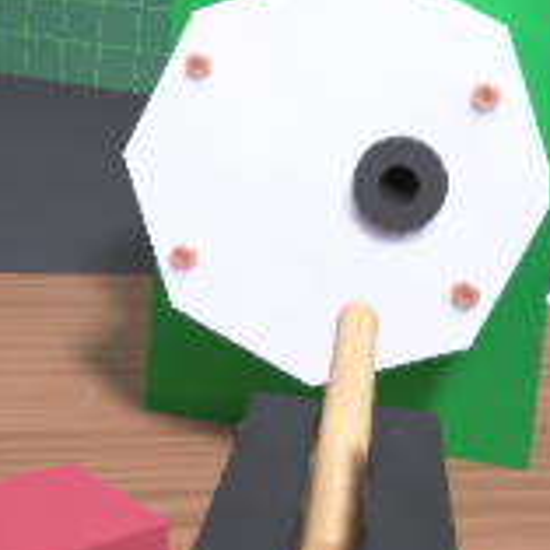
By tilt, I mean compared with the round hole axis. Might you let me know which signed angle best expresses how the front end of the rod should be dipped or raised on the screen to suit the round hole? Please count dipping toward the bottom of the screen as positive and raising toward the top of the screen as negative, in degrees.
+5°

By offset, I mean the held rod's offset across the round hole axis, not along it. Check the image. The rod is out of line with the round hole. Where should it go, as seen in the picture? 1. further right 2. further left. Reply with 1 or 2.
1

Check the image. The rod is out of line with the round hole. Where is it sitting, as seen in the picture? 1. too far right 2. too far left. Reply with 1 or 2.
2

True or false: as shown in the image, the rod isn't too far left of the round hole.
False

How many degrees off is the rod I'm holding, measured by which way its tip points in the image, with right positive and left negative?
-5°

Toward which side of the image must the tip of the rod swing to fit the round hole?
Right

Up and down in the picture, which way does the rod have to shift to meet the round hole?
Up

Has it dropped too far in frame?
Yes

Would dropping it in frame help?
No
